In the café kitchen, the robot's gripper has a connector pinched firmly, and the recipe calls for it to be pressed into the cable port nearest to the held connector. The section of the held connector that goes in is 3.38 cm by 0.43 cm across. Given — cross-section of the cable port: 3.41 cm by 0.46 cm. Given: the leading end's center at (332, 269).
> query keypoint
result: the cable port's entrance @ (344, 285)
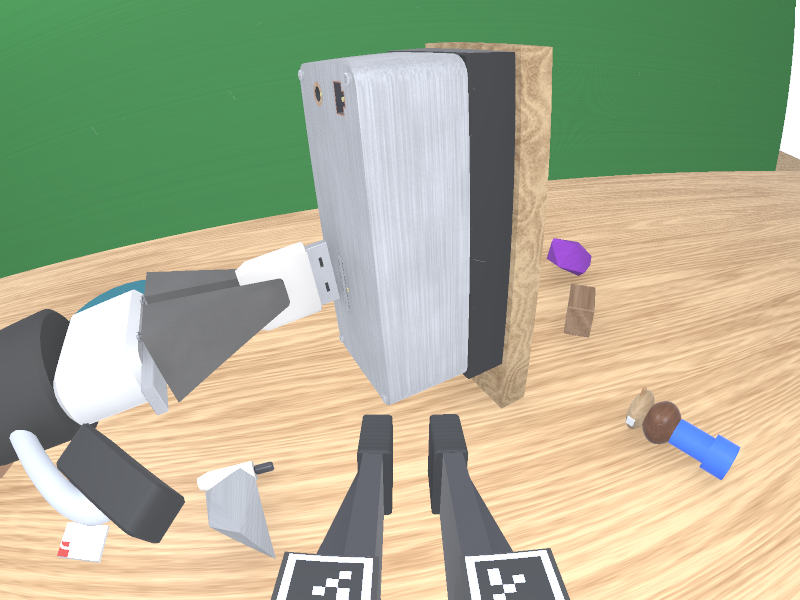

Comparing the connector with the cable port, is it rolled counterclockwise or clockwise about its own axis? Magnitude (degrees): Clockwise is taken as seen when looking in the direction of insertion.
0 degrees
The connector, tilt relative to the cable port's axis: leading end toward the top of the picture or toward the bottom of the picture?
Up
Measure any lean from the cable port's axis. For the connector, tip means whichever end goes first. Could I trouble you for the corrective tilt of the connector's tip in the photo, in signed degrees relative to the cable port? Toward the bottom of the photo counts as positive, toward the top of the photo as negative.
+2°
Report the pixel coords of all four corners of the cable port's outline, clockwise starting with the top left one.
(338, 253), (341, 257), (350, 315), (347, 310)
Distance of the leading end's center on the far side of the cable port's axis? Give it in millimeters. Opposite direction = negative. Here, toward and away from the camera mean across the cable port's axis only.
2.7
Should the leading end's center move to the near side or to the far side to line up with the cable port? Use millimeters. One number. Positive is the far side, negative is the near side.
-2.7
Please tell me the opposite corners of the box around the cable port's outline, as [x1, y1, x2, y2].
[338, 253, 350, 315]
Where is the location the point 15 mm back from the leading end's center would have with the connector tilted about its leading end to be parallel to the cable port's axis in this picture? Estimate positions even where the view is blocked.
(304, 278)
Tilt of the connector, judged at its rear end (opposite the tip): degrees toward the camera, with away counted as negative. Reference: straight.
-4°
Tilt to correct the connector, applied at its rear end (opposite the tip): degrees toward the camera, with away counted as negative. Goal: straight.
4°
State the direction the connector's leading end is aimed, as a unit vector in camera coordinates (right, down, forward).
[0.89, -0.35, 0.28]
